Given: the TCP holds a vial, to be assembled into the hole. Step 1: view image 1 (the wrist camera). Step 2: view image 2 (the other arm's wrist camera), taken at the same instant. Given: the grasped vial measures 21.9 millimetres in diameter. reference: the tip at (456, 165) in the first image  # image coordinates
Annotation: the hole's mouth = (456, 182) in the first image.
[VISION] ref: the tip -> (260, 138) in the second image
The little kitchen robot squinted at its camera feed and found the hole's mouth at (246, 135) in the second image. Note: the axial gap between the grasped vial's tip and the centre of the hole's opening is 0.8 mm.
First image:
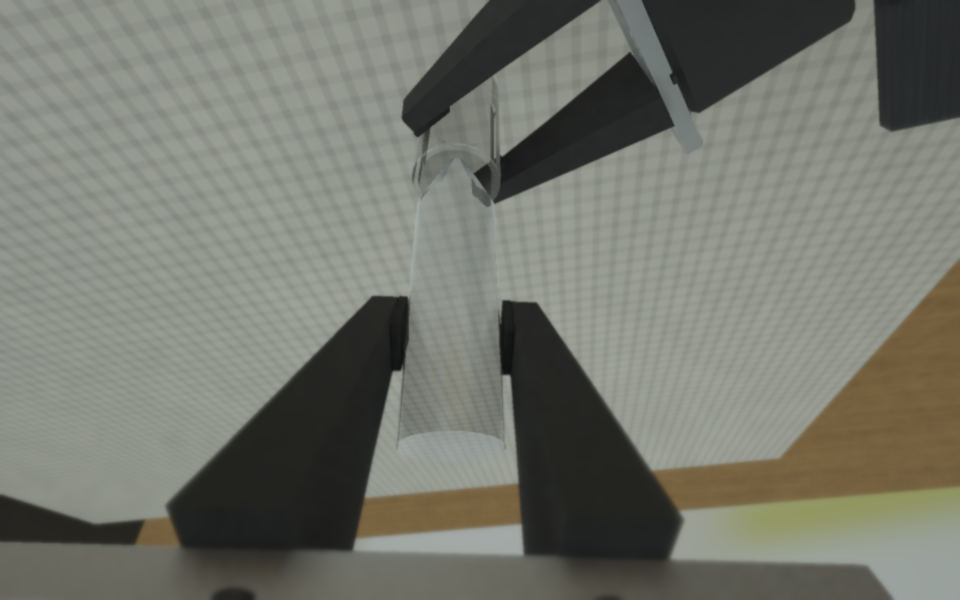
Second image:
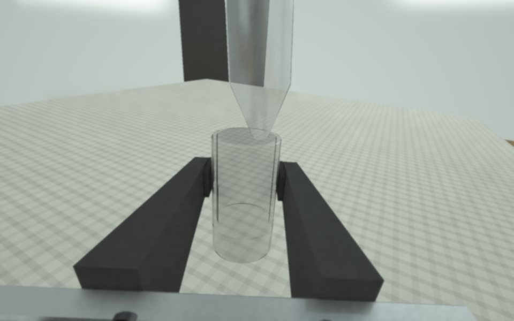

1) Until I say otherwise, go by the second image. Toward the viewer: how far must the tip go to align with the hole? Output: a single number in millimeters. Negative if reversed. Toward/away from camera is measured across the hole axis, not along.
-5
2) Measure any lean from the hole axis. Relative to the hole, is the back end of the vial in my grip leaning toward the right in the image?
No
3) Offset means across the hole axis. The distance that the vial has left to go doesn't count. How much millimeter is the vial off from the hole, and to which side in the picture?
5 mm to the right
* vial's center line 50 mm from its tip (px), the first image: (454, 301)
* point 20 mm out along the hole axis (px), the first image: (453, 226)
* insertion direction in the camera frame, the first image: [0.02, -0.79, 0.61]
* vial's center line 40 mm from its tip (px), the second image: (259, 18)
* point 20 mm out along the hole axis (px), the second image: (249, 83)
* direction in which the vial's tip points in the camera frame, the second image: [0.01, 0.93, 0.36]
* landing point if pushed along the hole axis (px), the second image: (260, 140)
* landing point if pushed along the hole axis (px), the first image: (457, 163)
